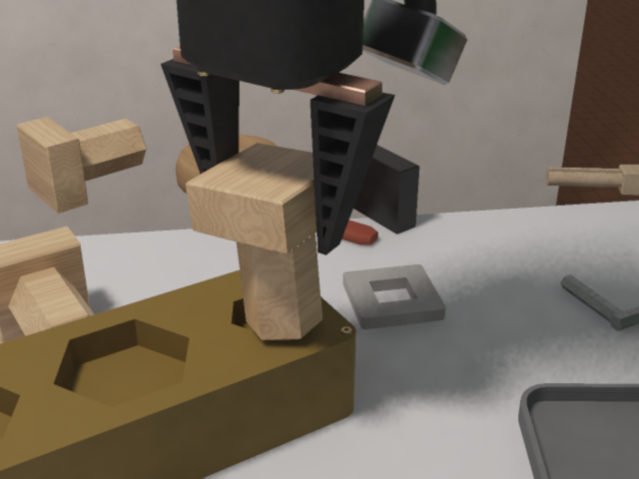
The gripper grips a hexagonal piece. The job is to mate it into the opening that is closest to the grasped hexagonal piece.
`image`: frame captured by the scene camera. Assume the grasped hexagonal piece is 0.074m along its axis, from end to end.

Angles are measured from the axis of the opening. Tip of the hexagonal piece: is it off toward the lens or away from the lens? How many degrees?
Toward the lens, 3°
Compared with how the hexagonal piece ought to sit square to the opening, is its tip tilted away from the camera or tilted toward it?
Toward it
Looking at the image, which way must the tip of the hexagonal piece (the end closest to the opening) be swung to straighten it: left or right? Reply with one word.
left
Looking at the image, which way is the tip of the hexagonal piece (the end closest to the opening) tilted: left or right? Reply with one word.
right
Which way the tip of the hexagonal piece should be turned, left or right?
It should be turned to the left.
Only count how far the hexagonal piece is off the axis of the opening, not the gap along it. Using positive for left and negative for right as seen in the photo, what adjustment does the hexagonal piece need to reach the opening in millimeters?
+8.3 mm
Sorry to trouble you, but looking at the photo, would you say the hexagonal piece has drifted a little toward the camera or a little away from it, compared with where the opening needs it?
toward
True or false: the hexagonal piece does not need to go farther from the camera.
False
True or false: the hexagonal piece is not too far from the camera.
True
